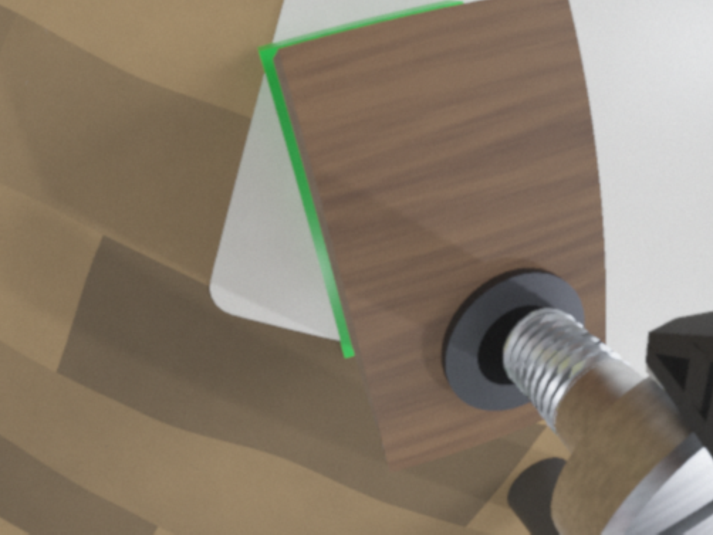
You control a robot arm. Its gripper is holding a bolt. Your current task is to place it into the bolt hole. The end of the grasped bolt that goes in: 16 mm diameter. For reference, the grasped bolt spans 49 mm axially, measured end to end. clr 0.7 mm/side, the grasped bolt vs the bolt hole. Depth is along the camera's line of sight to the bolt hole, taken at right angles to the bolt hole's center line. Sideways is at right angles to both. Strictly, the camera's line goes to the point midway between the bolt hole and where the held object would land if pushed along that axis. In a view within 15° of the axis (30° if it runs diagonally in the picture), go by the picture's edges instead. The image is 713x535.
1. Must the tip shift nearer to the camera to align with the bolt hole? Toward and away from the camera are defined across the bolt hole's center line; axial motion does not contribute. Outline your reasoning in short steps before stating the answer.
Tip at (538, 344), bolt hole at (519, 346)
Gap along the axis ≈ 1.7 mm
Pushed straight in, it lands at (534, 340)
Its miss has a component of 6.3 px further from the camera
Scale that way ≈ 3.82 px/mm
Offset = 6.3 / 3.82 = 1.6 mm
Answer: Yes
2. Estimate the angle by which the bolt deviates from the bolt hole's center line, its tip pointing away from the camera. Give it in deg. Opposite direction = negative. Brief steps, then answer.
If it were straight, the bolt would be seen about 42° from end-on
It's seen about 41° from end-on
Its back end leans 42 - 41 = 1° nearer to the camera, so its tip points further from the camera
Answer: 1
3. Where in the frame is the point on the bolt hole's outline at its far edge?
(540, 370)
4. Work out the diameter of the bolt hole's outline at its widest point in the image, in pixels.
92 px
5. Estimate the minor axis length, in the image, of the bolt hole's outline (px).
66 px
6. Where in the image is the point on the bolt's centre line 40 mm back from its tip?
(663, 476)
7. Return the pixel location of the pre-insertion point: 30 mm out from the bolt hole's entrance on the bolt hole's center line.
(600, 443)
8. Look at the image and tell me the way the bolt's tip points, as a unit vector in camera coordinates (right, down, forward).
[0.00, -0.19, 0.98]
